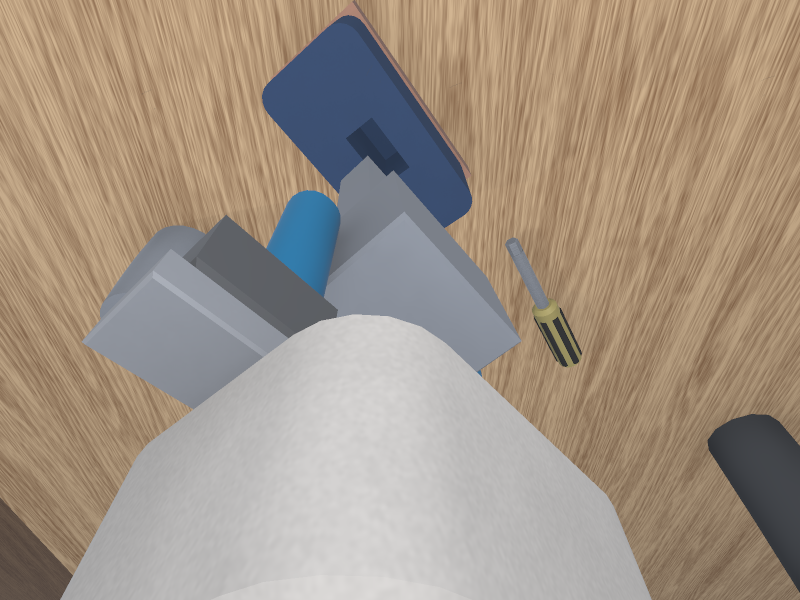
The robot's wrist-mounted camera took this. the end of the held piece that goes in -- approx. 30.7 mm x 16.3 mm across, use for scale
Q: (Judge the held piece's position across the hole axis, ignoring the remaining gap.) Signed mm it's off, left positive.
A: -1.4 mm
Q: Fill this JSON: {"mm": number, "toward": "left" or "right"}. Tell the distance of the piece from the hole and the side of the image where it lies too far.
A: {"mm": 1.4, "toward": "right"}
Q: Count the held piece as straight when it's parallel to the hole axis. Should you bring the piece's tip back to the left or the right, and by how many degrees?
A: The right, 3°
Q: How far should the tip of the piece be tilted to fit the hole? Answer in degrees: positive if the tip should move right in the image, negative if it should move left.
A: +3°
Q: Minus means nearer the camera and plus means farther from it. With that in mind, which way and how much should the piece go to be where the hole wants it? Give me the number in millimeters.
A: -7.3 mm
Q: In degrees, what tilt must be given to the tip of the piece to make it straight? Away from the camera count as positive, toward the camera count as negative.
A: -7°
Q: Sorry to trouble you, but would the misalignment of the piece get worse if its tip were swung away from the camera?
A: Yes
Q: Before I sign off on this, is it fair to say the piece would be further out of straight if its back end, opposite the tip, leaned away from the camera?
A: No
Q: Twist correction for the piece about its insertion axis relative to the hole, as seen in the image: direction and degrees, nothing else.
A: clockwise 4°
